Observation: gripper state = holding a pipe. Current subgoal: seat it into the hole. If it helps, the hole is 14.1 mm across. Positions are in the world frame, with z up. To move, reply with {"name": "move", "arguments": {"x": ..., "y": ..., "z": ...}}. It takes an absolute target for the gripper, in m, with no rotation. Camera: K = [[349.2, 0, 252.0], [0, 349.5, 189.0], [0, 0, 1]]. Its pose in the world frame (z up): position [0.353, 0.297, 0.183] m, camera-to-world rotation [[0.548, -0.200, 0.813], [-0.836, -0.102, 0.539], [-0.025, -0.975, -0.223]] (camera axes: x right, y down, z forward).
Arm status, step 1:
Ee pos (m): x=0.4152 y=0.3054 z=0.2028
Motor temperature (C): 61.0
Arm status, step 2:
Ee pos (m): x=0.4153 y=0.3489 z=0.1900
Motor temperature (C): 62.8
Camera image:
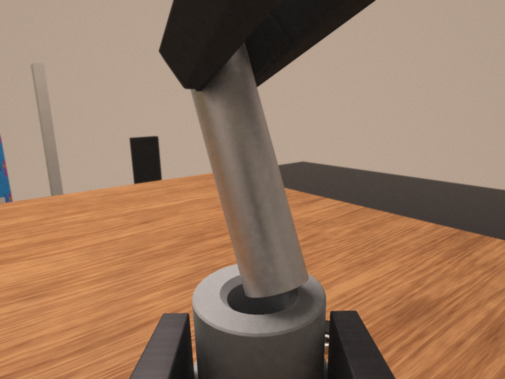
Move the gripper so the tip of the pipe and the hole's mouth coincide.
{"name": "move", "arguments": {"x": 0.4151, "y": 0.3533, "z": 0.1874}}

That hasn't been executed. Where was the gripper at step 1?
x=0.4152 y=0.3054 z=0.2028
